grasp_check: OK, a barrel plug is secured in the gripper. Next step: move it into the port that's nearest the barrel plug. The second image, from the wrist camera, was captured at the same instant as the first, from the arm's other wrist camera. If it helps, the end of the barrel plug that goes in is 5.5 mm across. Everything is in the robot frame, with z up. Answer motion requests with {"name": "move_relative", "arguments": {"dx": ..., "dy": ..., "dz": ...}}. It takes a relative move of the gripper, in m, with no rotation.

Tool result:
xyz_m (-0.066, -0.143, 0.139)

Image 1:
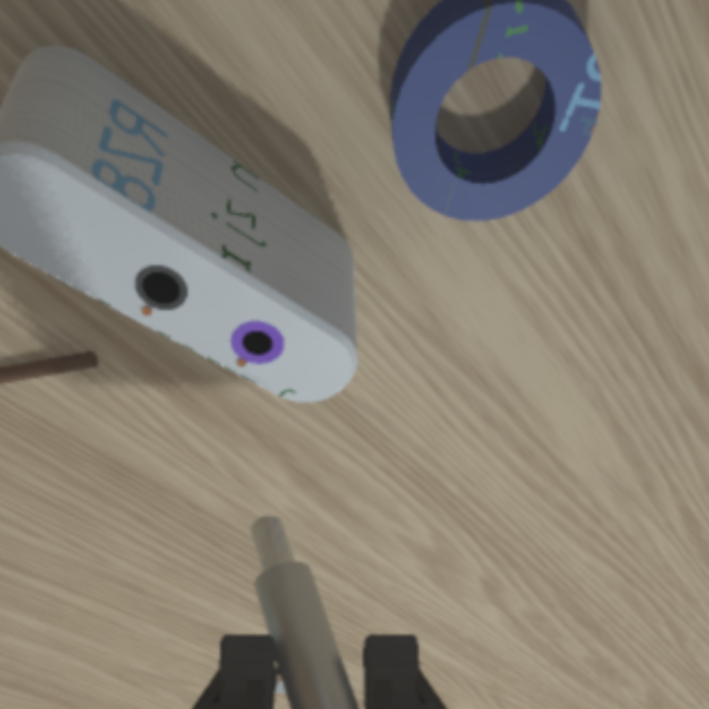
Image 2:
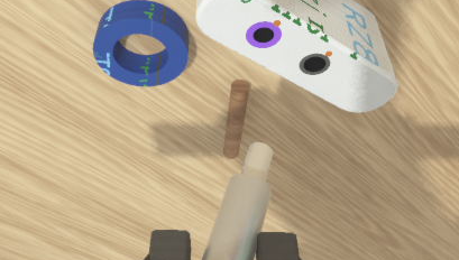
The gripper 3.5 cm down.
{"name": "move_relative", "arguments": {"dx": 0.000, "dy": 0.000, "dz": -0.035}}
